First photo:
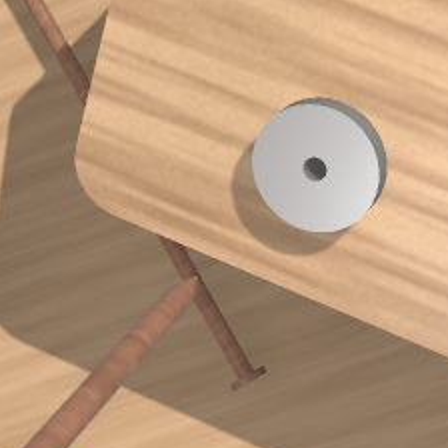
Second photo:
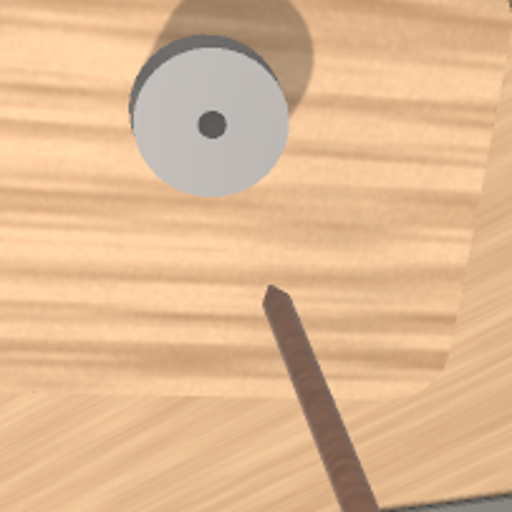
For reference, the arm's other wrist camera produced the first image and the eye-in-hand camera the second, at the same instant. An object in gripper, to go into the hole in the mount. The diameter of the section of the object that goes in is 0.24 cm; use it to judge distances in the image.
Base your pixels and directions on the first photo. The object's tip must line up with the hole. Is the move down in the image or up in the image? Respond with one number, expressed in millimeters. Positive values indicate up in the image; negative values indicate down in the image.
0.4
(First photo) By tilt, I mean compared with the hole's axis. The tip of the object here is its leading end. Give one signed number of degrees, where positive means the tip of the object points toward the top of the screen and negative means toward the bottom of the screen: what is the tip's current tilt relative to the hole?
6
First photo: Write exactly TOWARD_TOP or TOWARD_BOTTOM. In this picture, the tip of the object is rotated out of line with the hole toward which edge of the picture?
TOWARD_TOP
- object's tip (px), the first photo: (195, 278)
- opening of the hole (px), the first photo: (314, 169)
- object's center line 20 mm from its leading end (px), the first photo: (84, 404)
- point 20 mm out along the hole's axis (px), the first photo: (245, 230)
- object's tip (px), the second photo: (270, 286)
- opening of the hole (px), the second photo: (212, 124)
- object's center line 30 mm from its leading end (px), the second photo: (340, 460)
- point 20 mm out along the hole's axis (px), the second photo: (248, 224)
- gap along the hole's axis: 31.4 mm
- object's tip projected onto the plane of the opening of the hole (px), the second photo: (210, 120)
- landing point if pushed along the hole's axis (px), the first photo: (315, 172)
